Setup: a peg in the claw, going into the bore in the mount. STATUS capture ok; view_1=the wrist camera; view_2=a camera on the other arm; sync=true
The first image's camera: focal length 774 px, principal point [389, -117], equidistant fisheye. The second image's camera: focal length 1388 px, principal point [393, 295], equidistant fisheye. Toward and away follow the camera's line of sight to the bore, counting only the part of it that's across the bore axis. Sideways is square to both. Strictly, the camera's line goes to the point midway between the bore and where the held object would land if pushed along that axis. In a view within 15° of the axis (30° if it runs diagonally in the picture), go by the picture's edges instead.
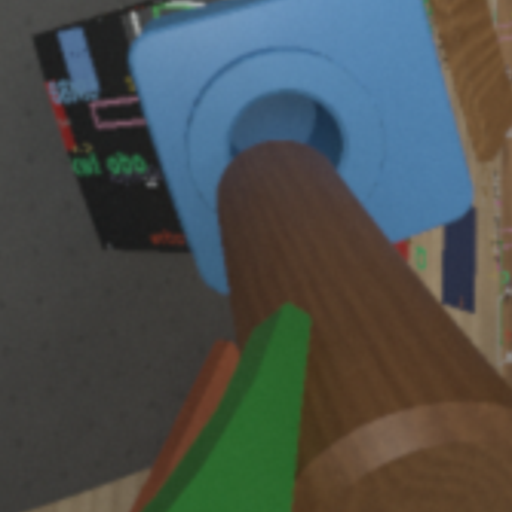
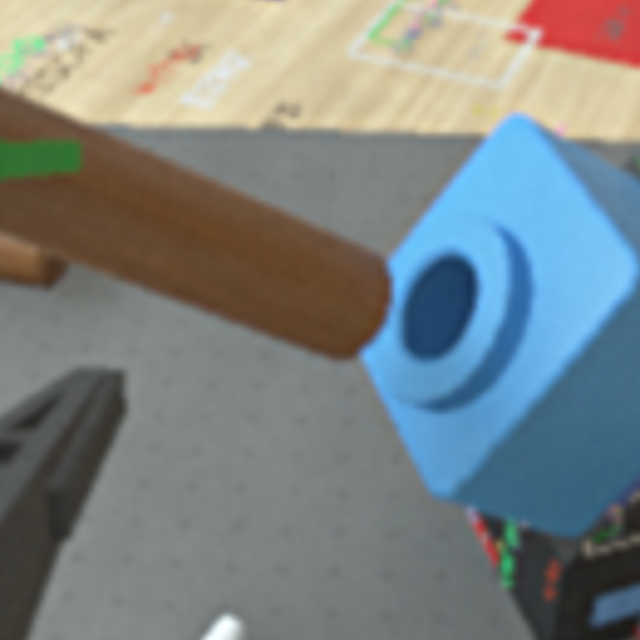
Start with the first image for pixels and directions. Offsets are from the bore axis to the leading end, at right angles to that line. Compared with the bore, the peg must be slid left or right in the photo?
Right
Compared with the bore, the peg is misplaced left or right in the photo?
Left
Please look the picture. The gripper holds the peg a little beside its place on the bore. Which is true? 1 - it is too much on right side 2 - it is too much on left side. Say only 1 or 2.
2
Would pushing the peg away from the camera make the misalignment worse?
Yes
